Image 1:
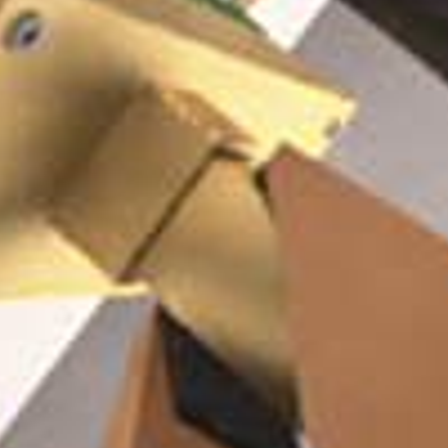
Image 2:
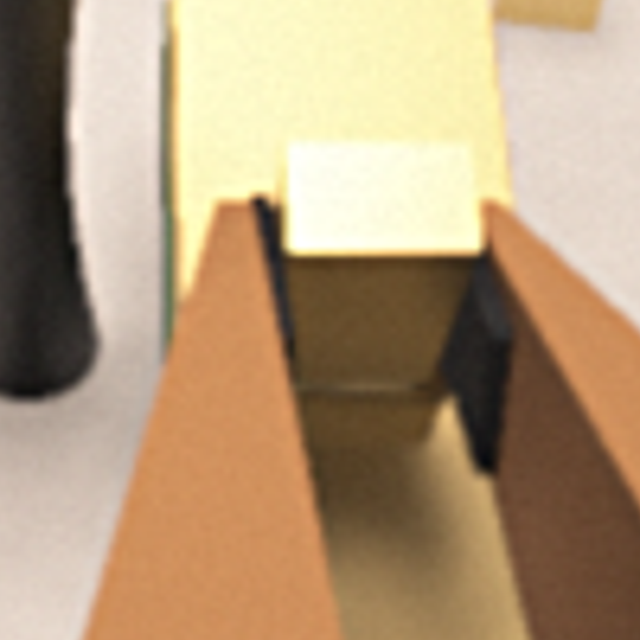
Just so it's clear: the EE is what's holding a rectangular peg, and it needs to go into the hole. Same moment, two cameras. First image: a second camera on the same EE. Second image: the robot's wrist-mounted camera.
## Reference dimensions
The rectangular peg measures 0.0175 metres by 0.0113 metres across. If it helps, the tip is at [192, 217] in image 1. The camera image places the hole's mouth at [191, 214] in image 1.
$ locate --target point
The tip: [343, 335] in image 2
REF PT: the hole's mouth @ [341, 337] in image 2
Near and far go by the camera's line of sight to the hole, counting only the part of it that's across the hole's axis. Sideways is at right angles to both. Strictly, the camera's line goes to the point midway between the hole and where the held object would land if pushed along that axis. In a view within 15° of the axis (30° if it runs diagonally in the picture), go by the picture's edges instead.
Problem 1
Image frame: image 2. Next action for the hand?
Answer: It's lined up and straight, so push it straight in.
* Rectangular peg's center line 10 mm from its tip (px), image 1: [252, 270]
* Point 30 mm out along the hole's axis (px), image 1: [385, 386]
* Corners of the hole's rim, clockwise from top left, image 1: [217, 151], [253, 159], [169, 272], [126, 273]
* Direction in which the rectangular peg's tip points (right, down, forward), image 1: [-0.68, -0.59, 0.45]
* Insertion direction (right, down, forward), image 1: [-0.68, -0.59, 0.45]
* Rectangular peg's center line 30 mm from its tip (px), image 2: [378, 207]
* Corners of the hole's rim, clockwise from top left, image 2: [256, 287], [419, 287], [429, 388], [260, 388]
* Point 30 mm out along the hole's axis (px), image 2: [376, 210]
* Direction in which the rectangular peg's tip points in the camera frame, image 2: [0.00, 0.48, 0.88]
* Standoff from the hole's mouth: 0.2 mm
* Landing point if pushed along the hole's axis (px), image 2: [343, 335]
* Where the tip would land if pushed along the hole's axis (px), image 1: [191, 216]
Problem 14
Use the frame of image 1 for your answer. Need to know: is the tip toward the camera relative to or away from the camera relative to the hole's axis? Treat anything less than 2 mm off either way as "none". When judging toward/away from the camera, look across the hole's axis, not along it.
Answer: none
